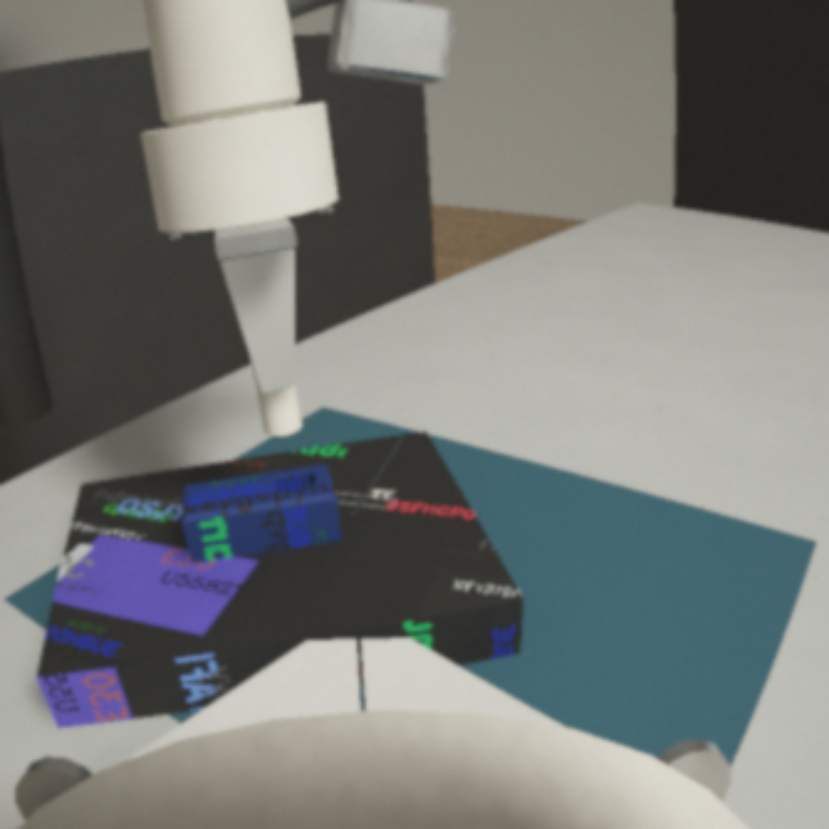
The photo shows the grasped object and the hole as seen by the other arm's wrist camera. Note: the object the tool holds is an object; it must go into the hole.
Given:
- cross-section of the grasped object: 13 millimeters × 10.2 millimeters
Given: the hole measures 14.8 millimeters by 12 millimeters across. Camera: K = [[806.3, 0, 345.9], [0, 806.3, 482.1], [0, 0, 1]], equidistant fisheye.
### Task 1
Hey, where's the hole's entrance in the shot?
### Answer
(294, 480)
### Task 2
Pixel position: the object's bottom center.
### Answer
(282, 428)
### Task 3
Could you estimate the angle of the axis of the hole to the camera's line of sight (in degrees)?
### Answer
61 deg
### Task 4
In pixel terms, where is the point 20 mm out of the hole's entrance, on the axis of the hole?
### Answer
(288, 429)
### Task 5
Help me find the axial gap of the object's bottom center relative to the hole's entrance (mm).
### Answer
21 mm
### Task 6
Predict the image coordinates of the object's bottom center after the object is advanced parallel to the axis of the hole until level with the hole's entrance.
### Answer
(289, 481)
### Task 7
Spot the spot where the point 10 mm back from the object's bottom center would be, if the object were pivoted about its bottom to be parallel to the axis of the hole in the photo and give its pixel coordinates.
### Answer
(279, 402)
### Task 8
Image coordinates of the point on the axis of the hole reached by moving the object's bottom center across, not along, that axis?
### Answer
(288, 428)
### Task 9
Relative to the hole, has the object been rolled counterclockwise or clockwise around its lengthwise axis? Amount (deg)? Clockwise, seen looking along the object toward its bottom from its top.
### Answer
Unclear from this view: probably between 27 deg clockwise and 4 deg counterclockwise. I'd look again from closer, or from another side.
